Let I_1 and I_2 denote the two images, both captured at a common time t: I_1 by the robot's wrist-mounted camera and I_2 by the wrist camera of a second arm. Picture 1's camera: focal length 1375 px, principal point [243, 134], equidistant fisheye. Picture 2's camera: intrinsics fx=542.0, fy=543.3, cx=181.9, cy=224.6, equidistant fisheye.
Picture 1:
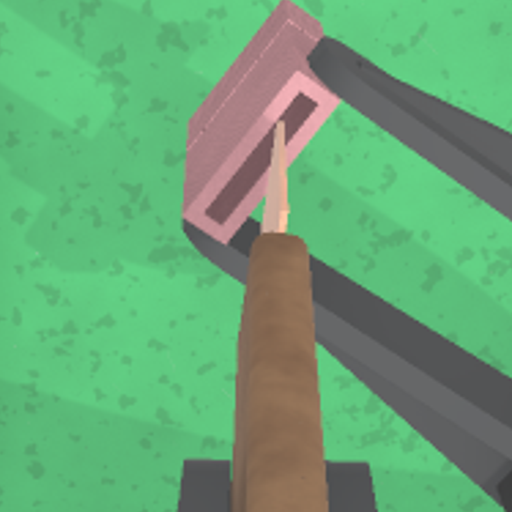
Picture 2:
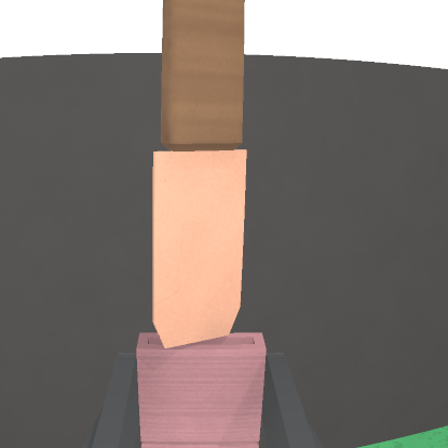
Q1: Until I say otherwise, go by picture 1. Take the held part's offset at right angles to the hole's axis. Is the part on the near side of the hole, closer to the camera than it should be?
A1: No
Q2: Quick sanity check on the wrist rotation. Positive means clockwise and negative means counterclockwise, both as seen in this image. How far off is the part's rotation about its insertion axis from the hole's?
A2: -29°
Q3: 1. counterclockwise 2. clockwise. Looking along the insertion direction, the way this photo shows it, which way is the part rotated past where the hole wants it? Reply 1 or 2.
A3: 1
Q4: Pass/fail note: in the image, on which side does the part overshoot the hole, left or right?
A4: Right
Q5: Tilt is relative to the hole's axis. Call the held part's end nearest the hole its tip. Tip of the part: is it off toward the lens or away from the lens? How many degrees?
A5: Away from the lens, 3°
